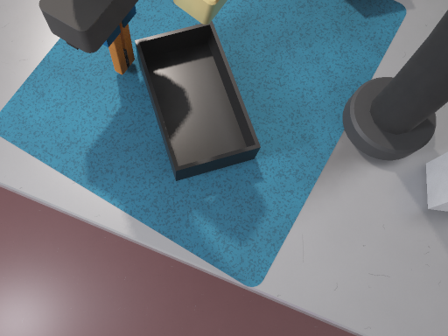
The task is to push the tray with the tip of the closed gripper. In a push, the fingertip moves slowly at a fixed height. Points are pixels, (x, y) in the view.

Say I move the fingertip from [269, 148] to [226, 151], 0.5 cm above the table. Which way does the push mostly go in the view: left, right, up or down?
left

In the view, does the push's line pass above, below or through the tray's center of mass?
Below it

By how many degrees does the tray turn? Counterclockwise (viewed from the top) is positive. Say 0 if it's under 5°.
-19
